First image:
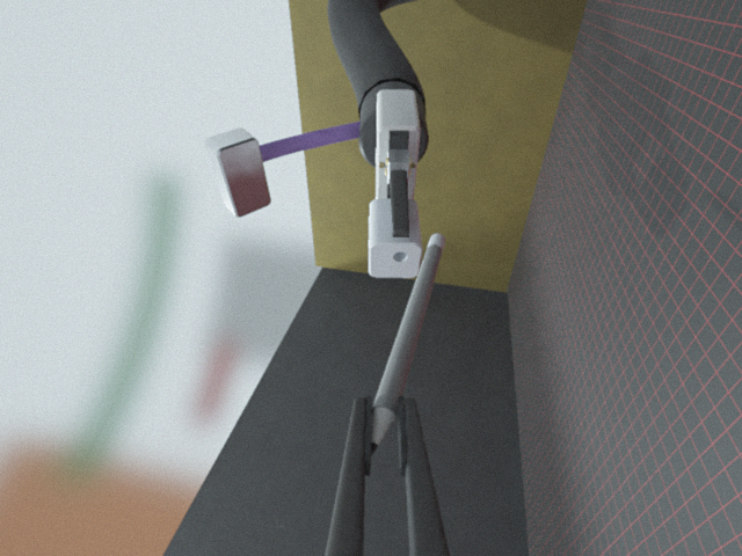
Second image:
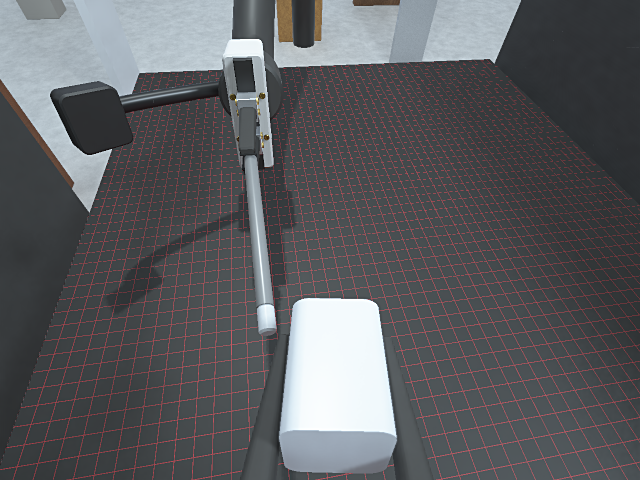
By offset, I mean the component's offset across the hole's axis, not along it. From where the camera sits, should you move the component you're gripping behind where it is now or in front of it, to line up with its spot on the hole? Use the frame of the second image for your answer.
In front

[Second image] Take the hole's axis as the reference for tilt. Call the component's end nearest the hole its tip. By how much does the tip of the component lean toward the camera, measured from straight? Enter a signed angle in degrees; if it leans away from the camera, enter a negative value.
-15°

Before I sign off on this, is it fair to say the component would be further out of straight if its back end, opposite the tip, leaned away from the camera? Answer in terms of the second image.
No

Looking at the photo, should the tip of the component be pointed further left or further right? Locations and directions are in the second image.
It should be pointed further left.

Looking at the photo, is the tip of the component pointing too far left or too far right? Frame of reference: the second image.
It's pointing too far right.

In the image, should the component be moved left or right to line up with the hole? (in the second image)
Right
